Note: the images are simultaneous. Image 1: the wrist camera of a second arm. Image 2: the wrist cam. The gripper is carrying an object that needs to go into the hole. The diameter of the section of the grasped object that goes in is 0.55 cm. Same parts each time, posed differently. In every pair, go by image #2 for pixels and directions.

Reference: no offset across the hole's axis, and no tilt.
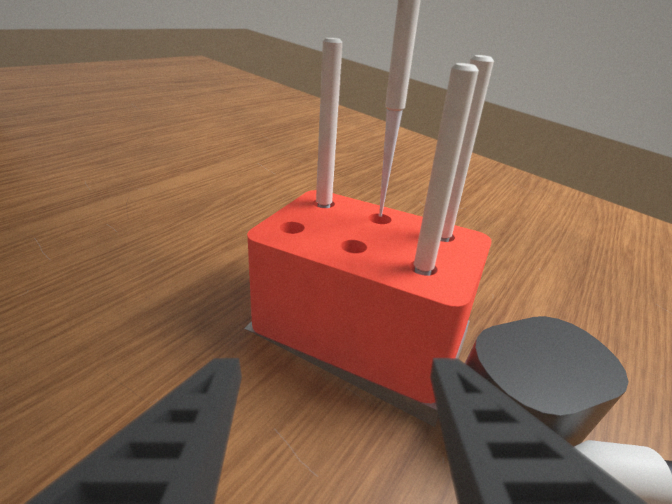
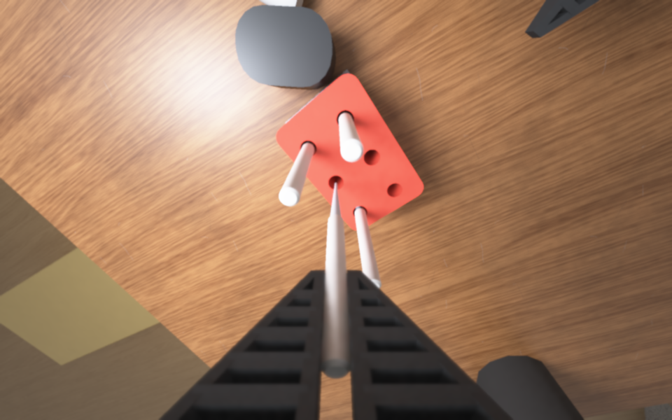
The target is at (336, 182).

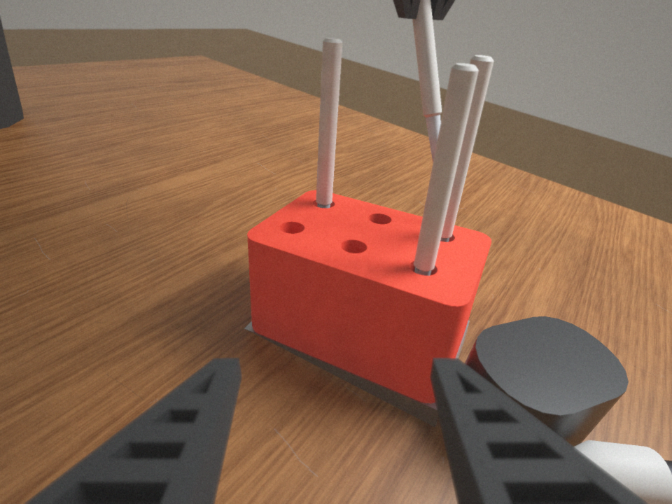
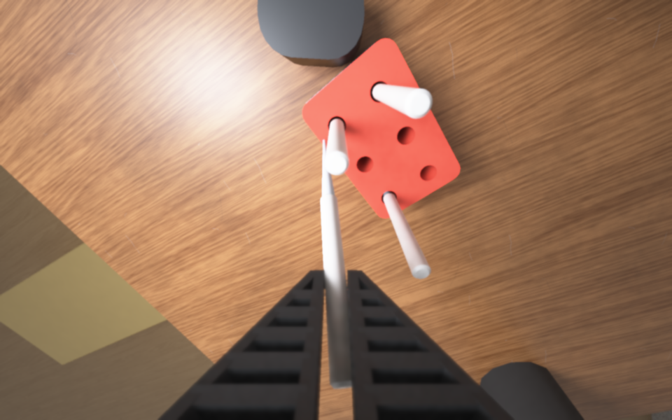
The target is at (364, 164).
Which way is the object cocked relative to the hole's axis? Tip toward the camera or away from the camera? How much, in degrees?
21° toward

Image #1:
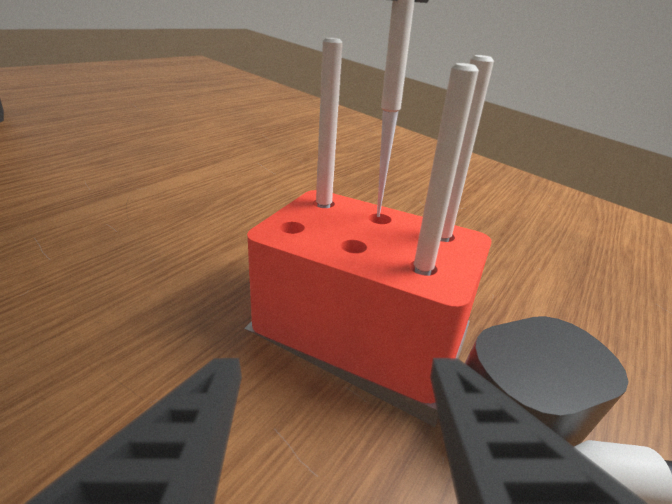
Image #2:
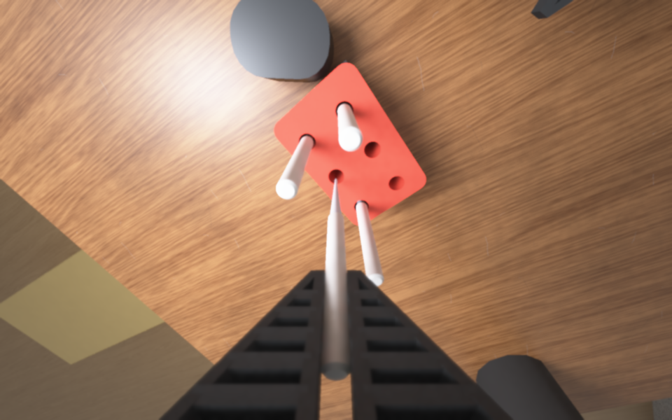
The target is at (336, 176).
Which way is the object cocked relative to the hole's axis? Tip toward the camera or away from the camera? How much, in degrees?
1° toward

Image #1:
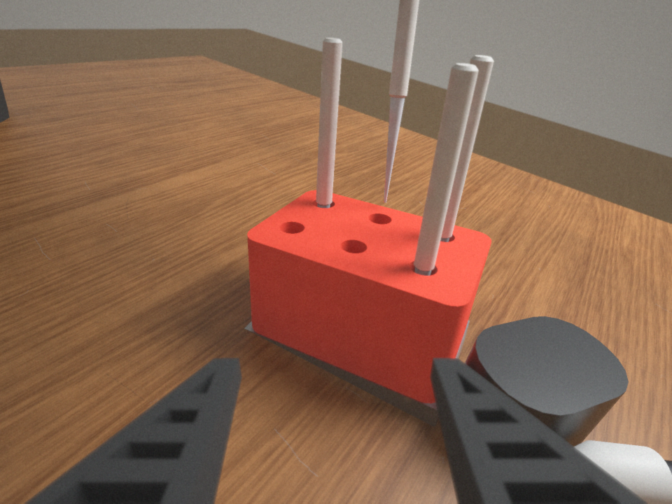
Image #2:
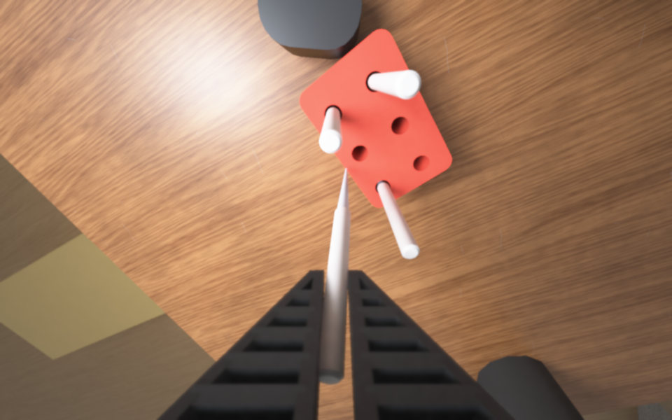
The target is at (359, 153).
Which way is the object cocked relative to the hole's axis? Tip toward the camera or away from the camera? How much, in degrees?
6° toward

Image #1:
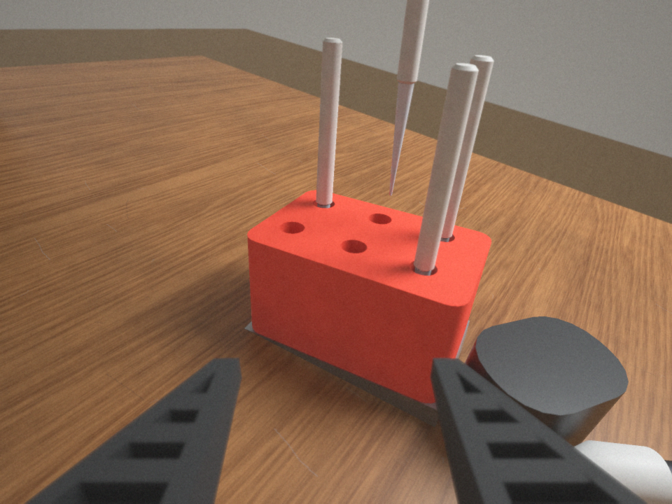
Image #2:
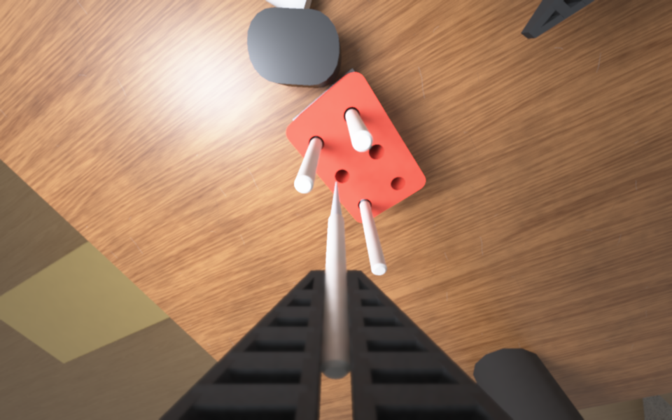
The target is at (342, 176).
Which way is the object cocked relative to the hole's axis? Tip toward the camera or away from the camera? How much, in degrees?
1° toward
